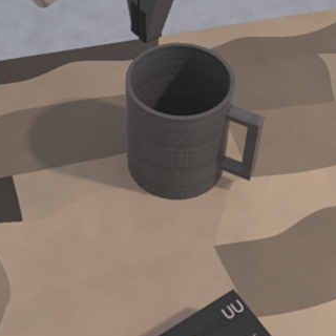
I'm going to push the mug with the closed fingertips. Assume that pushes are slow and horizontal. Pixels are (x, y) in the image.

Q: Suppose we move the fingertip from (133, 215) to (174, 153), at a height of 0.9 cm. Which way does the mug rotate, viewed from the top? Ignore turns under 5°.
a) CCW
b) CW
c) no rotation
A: b
